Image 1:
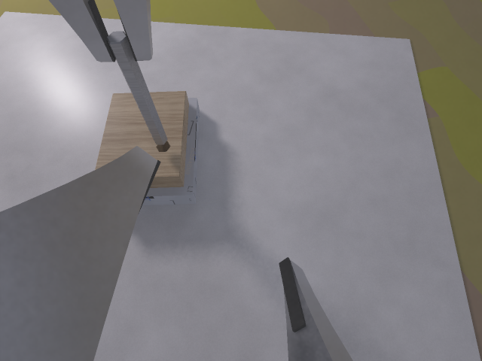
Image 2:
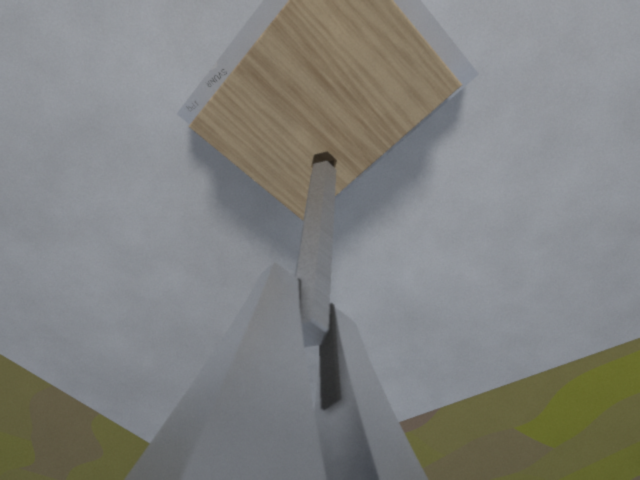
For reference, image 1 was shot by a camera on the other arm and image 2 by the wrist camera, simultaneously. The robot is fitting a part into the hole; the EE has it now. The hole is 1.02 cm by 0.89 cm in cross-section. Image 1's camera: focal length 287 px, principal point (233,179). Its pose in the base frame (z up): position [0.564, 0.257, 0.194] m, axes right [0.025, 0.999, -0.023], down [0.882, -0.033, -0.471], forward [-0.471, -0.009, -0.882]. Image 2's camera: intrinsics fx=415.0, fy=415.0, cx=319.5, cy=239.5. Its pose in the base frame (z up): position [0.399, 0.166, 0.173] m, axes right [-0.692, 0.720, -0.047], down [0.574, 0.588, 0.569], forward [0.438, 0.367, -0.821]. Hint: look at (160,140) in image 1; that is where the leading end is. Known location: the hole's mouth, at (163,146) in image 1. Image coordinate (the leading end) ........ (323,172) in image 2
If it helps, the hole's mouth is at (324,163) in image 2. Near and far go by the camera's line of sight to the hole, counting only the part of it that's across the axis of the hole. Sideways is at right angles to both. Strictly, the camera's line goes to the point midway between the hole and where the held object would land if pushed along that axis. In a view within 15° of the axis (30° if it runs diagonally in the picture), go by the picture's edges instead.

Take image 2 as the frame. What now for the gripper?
It's lined up and straight, so push it straight in.
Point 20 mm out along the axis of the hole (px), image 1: (155,128)
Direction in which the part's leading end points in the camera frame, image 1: [0.03, 0.46, 0.89]
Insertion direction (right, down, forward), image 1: [0.02, 0.47, 0.88]
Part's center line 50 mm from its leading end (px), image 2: (314,256)
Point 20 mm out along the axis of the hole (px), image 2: (321,188)
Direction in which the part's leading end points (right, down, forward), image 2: [0.05, -0.57, 0.82]
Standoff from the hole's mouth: 7 mm
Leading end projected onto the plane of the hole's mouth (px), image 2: (324,163)
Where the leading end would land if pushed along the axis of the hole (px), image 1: (163,146)
